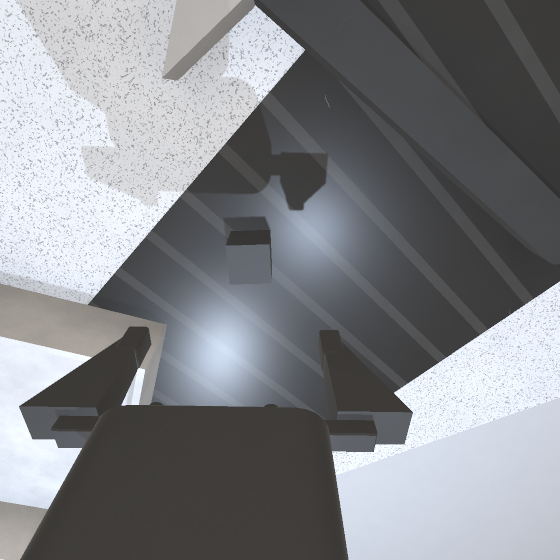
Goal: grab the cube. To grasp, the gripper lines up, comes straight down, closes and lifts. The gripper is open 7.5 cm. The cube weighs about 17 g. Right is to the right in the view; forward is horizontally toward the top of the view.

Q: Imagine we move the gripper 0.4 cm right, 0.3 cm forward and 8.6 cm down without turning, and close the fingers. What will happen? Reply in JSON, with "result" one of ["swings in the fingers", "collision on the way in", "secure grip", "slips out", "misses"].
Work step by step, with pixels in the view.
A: Open fingertips: (197, 255) and (311, 257)
Their height above the table: 1.4 cm
Way in: clear.
The fingers overlap it by 1.3 cm from their tips.
Width at the pads: 2.7 cm
Once gripped, the pads press on it head-on.
Weight: about 17 g
Center of mass: (250, 256), 0.1 cm horizontally from the middle of where it's gripped
The pads can hold that.
Answer: {"result": "secure grip"}
